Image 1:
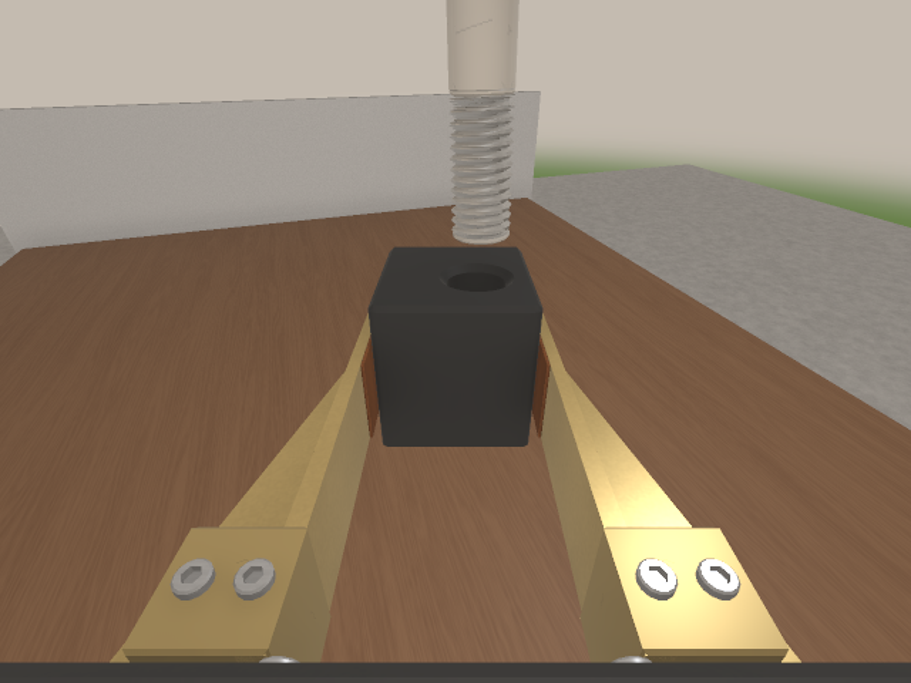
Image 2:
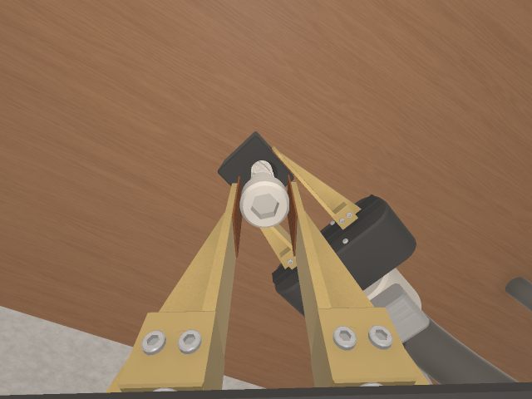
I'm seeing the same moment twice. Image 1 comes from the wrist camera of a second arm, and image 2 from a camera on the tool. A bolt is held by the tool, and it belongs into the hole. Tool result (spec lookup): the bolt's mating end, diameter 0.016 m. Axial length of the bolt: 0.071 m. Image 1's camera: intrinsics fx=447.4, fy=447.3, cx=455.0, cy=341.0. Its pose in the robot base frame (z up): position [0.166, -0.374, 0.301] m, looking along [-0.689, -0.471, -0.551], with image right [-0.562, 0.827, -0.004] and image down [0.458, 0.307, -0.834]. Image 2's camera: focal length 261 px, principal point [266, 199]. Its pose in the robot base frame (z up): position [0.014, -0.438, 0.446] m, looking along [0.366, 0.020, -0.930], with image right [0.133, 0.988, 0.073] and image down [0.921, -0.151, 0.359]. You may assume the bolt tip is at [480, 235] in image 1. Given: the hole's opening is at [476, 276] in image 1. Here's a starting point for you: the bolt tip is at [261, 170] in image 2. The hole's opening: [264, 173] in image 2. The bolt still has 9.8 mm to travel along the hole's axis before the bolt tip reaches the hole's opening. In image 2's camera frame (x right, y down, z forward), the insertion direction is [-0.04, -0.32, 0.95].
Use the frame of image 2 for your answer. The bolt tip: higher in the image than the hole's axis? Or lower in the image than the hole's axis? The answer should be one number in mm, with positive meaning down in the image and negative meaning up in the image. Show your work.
Tip at [261, 170], hole at [264, 173]
Gap along the axis ≈ 9.8 mm
Pushed straight in, it lands at [261, 167]
Its miss has a component of 5.7 px up in the image
Scale that way ≈ 1.26 px/mm
Offset = 5.7 / 1.26 = 4.5 mm
Final answer: -4.5

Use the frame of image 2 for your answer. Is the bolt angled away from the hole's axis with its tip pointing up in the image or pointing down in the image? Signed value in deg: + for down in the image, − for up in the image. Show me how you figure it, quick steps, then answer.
Tip at [261, 170]
50 mm back along its center line: [263, 192]
If it were straight, that would be at [263, 189]
The difference has a component of 2.8 px down in the image
At about 1.7 px/mm, that's 2.8 / 1.7 = 1.6 mm
Its back end leans asin(1.6 / 50) = 2° that way, so its tip points up in the image
Final answer: -2
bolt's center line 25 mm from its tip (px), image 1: [481, 135]
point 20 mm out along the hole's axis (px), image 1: [478, 202]
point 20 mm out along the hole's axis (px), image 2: [265, 179]
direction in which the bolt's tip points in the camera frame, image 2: [-0.04, -0.35, 0.94]
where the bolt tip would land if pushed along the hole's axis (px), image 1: [479, 269]
